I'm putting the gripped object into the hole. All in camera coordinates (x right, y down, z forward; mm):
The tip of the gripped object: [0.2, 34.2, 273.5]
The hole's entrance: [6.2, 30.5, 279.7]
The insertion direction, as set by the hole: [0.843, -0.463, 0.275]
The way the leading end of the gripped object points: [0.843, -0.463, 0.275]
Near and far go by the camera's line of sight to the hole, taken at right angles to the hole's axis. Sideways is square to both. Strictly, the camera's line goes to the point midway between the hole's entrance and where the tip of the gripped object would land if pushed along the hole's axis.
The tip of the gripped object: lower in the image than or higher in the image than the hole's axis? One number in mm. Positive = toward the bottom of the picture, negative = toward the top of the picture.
+0.8
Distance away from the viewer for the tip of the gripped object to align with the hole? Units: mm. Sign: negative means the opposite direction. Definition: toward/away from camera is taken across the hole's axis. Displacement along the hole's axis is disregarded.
+4.0
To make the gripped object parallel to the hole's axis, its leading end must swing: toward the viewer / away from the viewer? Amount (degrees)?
0°
